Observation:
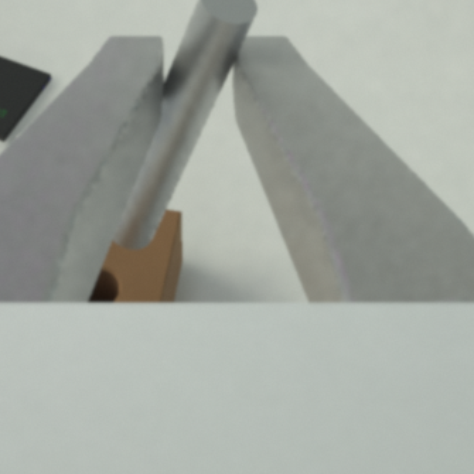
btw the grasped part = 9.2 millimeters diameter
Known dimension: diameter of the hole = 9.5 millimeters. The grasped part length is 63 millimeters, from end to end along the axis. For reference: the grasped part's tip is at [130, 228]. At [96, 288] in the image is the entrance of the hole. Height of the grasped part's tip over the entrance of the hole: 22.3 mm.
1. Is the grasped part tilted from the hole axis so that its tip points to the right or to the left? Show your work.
Tip at [130, 228]
50 mm back along its center line: [205, 56]
If it were straight, that would be at [117, 47]
The difference has a component of 87.0 px to the right
At about 6.2 px/mm, that's 87.0 / 6.2 = 14.0 mm
Its top leans asin(14.0 / 50) = 16° that way, so its tip points to the left
So: left

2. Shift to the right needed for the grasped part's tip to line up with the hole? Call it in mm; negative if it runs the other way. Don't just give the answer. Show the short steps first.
Tip at [130, 228], hole at [96, 288]
Gap along the axis ≈ 22.3 mm
Pushed straight in, it lands at [135, 291]
Its miss has a component of 38.8 px to the right
Scale that way ≈ 4.87 px/mm
Offset = 38.8 / 4.87 = 8.0 mm
So: -8.0

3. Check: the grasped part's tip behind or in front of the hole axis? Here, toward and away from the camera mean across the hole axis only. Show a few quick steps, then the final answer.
Tip at [130, 228], hole at [96, 288]
Gap along the axis ≈ 22.3 mm
Pushed straight in, it lands at [135, 291]
Its miss has a component of 8.4 px toward the viewer
Scale that way ≈ 4.3 px/mm
Offset = 8.4 / 4.3 = 2.0 mm
So: in front
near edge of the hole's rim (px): [97, 308]
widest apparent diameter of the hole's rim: 46 px
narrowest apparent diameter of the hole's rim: 40 px
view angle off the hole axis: 32 degrees
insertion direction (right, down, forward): [0.00, 0.75, 0.67]
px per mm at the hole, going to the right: 4.9
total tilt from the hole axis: 16 degrees
